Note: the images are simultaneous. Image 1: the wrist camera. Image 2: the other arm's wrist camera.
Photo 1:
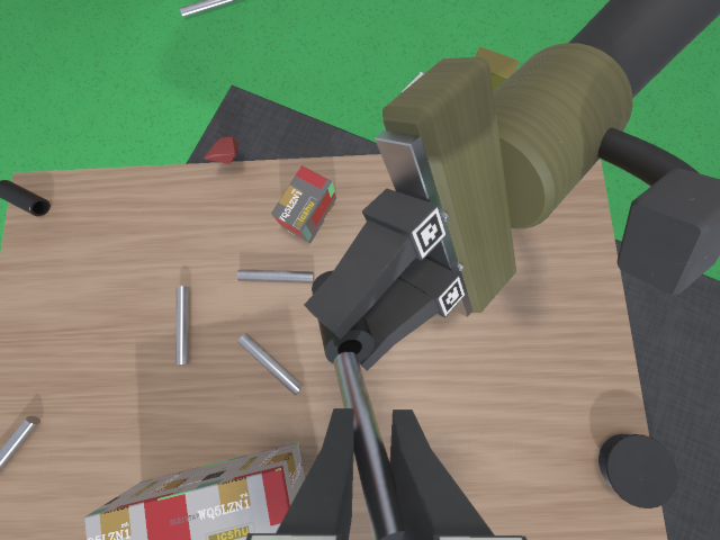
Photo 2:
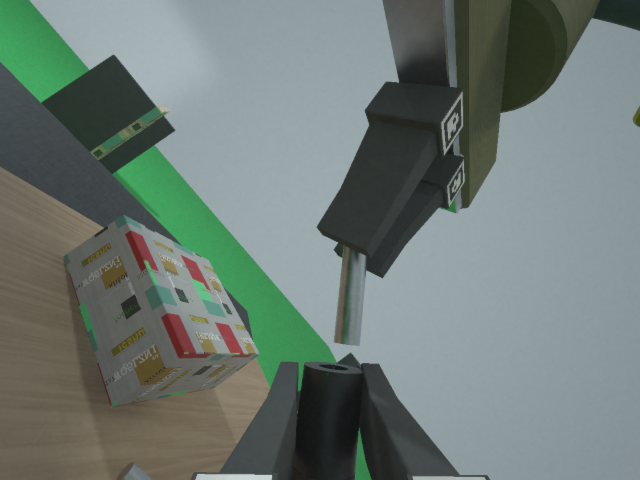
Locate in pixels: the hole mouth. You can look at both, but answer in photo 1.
(349, 348)
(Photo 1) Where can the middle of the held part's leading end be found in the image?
(345, 360)
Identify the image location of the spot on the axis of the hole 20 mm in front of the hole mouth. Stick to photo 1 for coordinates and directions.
(361, 388)
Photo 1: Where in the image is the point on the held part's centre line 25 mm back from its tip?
(360, 417)
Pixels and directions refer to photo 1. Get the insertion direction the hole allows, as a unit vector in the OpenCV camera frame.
[-0.24, -0.56, 0.80]
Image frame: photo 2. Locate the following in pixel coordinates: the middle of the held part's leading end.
(346, 343)
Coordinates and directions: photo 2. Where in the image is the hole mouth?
(333, 367)
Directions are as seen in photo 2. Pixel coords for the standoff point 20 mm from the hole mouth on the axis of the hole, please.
(339, 309)
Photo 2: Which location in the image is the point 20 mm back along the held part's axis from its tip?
(351, 288)
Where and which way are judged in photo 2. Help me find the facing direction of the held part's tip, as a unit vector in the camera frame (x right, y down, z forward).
[-0.12, 0.96, -0.24]
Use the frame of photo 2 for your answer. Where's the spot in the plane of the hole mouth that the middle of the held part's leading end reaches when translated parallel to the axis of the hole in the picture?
(344, 367)
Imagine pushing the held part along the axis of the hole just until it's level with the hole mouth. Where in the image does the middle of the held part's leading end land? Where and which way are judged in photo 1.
(341, 345)
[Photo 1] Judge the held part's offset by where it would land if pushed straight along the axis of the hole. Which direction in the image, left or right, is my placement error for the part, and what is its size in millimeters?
Left, 3 mm
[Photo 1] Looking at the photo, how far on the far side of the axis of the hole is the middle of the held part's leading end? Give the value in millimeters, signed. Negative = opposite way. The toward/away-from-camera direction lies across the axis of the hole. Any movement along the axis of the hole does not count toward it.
-3
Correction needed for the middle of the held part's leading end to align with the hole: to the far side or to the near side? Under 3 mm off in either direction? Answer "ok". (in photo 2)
ok
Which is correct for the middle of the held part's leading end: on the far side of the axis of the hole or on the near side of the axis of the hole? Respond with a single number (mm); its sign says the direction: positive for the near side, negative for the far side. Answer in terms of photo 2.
-2
